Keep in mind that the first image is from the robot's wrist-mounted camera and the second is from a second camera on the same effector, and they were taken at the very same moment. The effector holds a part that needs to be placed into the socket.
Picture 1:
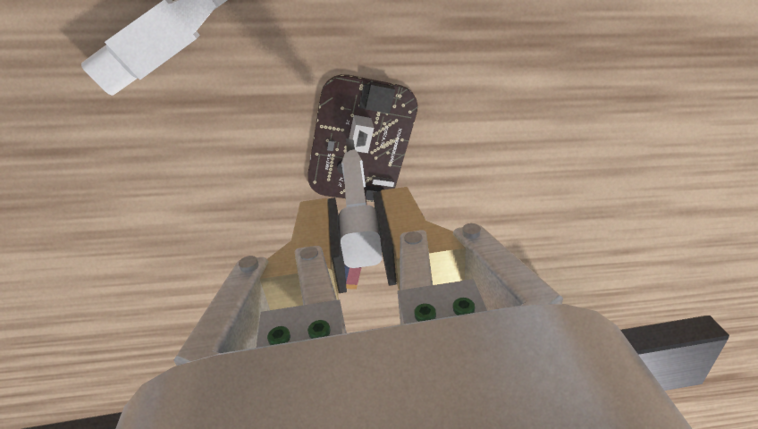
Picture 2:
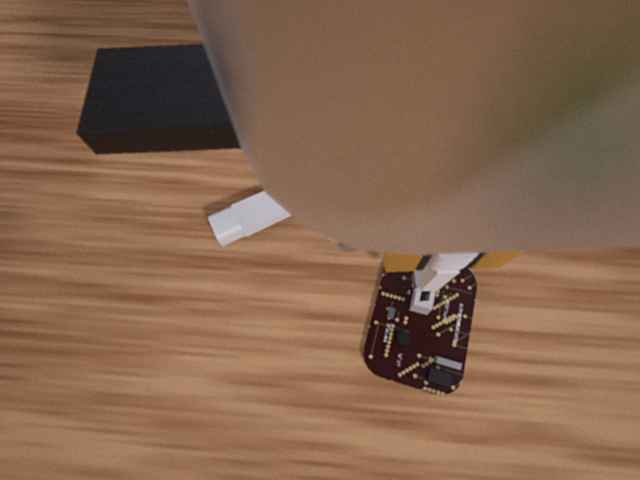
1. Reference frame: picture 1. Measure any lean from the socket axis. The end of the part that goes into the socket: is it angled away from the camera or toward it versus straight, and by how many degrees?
Toward the camera, 4°

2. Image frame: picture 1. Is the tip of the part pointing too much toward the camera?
Yes

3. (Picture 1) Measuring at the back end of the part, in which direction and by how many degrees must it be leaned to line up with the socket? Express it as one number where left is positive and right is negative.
-2°

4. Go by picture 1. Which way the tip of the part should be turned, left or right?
It should be turned to the left.

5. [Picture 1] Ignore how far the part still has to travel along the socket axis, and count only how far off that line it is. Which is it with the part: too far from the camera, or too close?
Too close to the camera, 3 mm.

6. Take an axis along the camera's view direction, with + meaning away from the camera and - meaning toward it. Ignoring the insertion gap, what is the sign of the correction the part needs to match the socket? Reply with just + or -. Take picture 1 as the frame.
+

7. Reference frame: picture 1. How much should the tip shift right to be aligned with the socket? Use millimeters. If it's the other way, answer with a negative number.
5

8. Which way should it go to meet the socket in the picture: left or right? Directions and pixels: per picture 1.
Right

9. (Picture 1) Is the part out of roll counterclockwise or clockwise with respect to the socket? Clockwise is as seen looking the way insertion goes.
Counterclockwise
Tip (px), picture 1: x=350, y=144
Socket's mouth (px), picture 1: x=362, y=139
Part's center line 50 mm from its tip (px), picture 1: x=359, y=224
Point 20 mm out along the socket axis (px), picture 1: x=366, y=161
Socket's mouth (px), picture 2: x=425, y=293
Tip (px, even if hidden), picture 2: x=416, y=283
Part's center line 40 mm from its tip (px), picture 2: x=437, y=255
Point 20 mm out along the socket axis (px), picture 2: x=436, y=280
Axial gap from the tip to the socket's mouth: 8 mm
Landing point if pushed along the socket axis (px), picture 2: x=412, y=288
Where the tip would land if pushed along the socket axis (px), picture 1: x=349, y=135
